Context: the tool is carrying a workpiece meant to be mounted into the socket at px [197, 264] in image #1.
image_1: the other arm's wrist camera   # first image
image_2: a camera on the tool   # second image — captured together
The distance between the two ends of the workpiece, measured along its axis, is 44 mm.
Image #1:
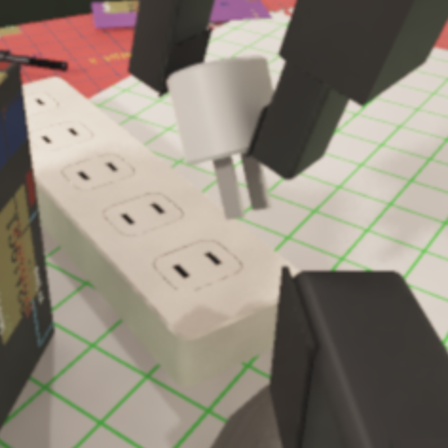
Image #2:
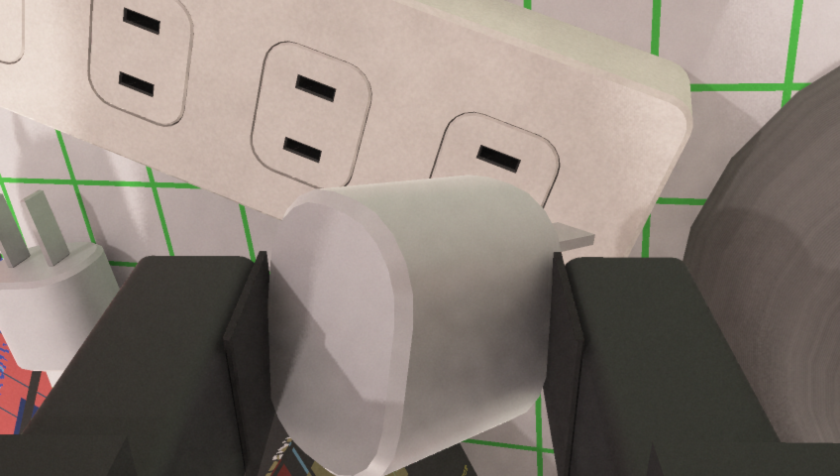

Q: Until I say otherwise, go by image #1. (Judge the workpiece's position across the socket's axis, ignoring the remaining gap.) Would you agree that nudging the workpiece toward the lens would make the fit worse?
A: Yes
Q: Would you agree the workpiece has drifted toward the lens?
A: Yes
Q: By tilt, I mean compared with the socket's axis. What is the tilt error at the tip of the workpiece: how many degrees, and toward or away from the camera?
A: 29.9° toward the camera
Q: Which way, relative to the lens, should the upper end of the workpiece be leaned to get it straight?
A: Toward the lens
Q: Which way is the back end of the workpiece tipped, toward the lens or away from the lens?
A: Away from the lens
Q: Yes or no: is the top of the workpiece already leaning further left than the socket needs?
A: yes
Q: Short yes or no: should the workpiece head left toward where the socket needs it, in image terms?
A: Yes
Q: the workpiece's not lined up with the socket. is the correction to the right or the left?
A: to the left
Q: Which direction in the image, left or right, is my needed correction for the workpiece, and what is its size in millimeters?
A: Left, 15 mm
